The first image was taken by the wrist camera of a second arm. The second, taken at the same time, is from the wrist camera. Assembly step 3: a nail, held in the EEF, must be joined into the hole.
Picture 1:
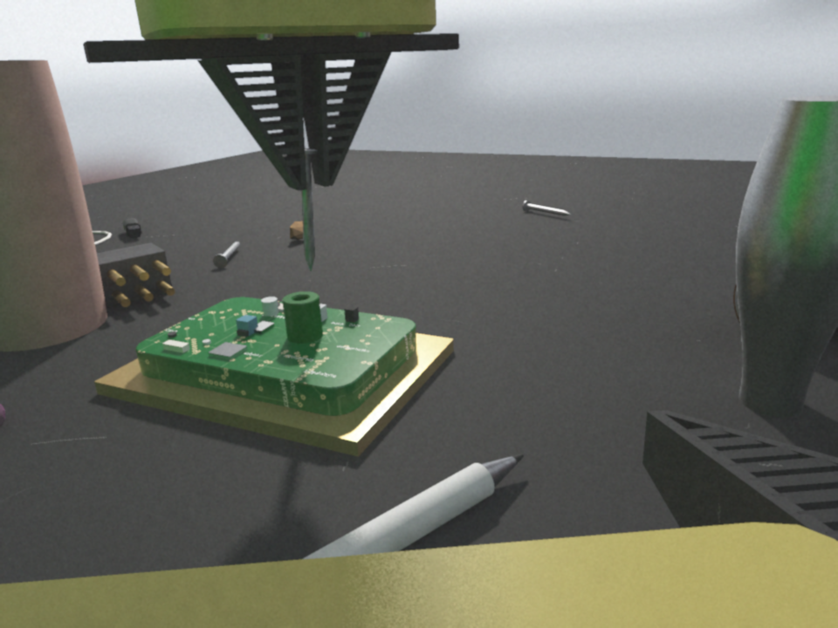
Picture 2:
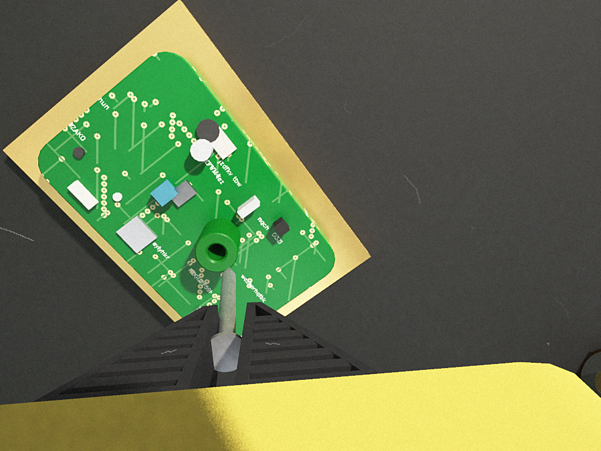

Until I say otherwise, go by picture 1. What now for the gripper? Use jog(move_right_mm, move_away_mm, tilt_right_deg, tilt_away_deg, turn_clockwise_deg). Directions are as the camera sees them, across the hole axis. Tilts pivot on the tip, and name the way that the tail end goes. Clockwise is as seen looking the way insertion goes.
jog(-5.1, -0.5, -3, -2, 0)
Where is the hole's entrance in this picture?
(300, 297)
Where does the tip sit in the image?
(310, 271)
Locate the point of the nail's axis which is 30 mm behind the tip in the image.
(306, 194)
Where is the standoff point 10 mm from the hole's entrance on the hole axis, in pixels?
(297, 273)
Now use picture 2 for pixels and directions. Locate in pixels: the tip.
(228, 268)
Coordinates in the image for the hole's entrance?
(216, 253)
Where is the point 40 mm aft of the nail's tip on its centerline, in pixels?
(226, 337)
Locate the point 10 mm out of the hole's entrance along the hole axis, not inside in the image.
(212, 265)
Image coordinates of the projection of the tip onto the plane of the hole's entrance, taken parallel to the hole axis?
(231, 255)
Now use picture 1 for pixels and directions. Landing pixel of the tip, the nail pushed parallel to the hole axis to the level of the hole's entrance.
(313, 295)
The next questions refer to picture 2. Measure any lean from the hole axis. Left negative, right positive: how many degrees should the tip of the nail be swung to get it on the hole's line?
4°
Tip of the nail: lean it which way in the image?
Right
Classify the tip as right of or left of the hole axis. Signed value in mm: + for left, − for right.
-5
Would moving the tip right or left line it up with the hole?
left
